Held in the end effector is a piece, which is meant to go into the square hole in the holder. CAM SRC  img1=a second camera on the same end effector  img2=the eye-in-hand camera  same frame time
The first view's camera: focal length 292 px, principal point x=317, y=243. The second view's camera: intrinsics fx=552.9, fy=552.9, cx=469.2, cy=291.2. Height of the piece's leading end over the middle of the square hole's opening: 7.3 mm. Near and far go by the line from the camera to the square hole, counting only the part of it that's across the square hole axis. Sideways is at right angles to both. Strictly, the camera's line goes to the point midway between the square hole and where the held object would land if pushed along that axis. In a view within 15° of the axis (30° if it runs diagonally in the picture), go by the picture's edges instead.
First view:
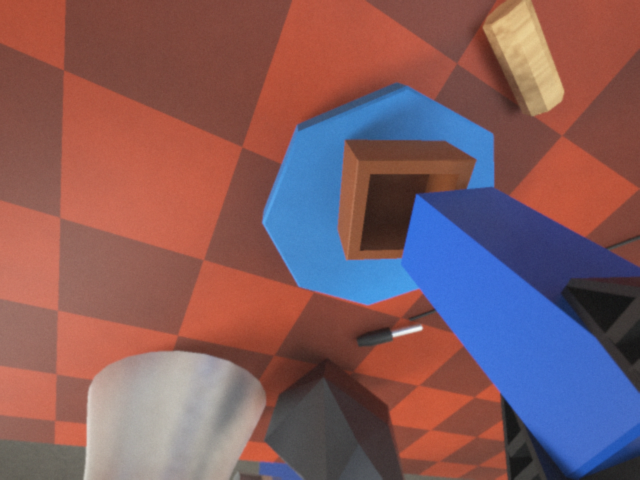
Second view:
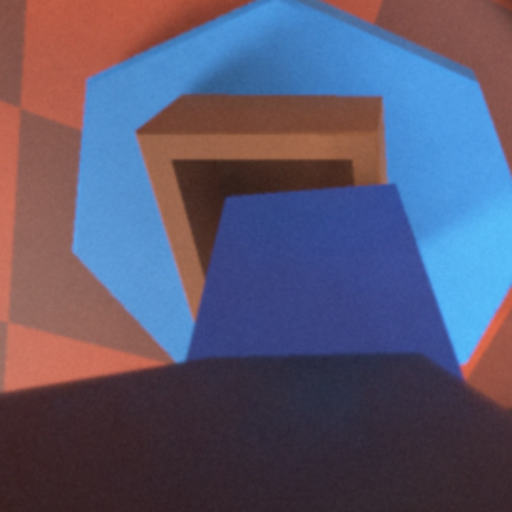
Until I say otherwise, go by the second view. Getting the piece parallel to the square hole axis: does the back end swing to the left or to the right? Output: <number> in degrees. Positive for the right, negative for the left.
-8

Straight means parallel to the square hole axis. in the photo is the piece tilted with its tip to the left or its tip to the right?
left
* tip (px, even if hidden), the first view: x=442, y=225
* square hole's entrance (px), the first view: x=406, y=214
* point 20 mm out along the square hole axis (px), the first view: x=432, y=252
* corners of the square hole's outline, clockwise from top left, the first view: x=370, y=173, x=459, y=173, x=435, y=248, x=359, y=250
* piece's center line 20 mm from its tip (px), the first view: x=491, y=267
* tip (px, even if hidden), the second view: x=324, y=257
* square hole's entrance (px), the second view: x=277, y=236
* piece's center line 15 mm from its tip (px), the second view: x=328, y=314
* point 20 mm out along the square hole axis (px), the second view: x=248, y=307
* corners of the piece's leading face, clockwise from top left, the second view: x=234, y=199, x=390, y=186, x=398, y=305, x=264, y=323
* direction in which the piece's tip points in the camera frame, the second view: [-0.25, -0.55, 0.80]
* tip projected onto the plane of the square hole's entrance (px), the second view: x=329, y=235
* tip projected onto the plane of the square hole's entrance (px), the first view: x=432, y=214

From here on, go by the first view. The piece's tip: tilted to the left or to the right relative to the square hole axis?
left
